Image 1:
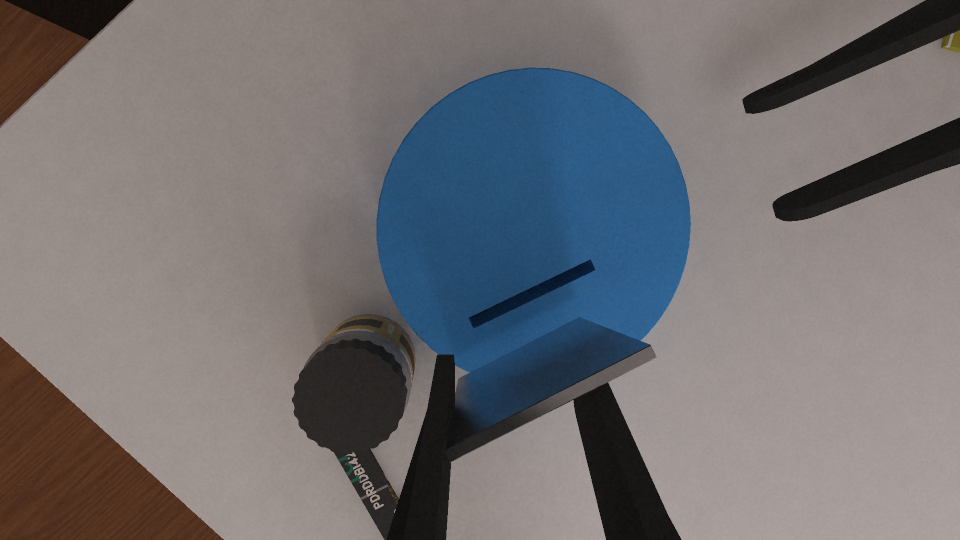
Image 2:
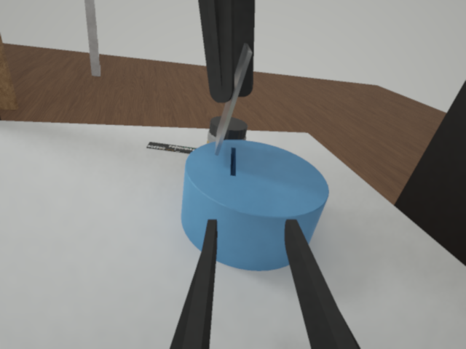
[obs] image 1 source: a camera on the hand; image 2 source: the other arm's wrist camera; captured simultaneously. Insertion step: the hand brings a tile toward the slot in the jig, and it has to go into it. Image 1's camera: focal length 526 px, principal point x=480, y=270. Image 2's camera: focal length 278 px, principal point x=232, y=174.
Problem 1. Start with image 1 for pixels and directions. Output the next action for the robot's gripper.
Tilt the tile's back end 4° to the right and 8° toward the bottom of the picture, pivoting on its tip. Shift the tile 5.3 mm to the right and 19.7 mm toward the top of the picture. Then guide it straight in.
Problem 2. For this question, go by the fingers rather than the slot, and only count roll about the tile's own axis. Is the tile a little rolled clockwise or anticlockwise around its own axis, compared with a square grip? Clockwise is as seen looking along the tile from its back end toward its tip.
Anticlockwise
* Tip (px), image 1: x=520, y=351
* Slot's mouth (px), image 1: x=532, y=293
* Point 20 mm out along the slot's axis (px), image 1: x=541, y=303
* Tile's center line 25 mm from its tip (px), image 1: x=526, y=362
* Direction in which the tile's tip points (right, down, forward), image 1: [0.00, 0.02, 1.00]
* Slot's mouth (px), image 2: x=233, y=160
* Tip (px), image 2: x=217, y=142
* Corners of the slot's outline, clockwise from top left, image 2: x=231, y=147, x=236, y=147, x=236, y=176, x=230, y=175
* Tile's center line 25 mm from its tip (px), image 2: x=225, y=116
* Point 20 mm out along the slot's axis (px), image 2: x=237, y=139
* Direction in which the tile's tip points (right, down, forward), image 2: [-0.31, 0.82, 0.49]
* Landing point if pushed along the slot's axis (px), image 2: x=216, y=150
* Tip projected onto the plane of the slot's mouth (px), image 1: x=517, y=345
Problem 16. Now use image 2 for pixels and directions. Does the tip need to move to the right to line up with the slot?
Yes
